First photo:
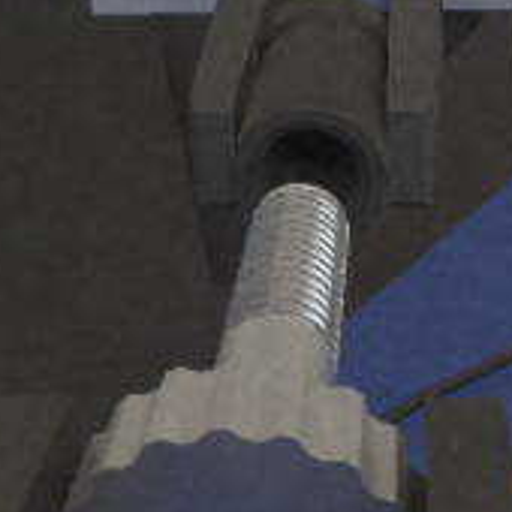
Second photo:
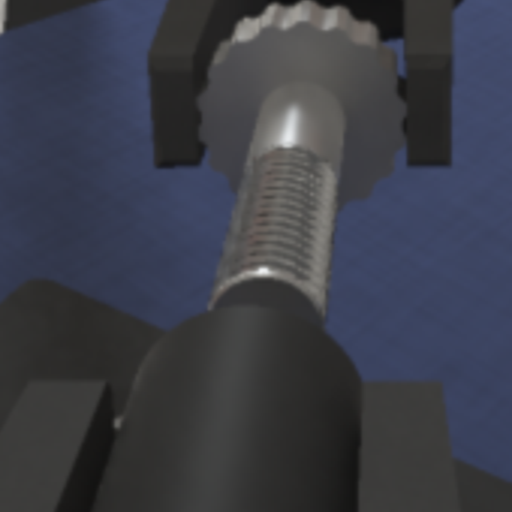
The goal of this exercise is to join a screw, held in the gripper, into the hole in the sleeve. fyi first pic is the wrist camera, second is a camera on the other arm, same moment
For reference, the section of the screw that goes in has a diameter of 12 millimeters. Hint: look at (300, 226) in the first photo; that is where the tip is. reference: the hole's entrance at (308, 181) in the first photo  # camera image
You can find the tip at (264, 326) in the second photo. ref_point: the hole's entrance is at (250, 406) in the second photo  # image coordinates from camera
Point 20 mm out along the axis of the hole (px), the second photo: (273, 280)

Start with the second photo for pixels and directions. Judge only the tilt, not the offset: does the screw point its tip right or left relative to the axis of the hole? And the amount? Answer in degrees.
0°

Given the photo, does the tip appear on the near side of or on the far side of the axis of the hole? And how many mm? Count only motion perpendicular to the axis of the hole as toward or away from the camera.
0.0 mm
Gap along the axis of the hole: 11.8 mm
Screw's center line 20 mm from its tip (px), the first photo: (284, 322)
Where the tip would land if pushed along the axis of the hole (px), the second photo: (250, 406)
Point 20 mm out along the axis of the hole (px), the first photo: (294, 262)
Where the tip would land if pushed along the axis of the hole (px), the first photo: (308, 181)
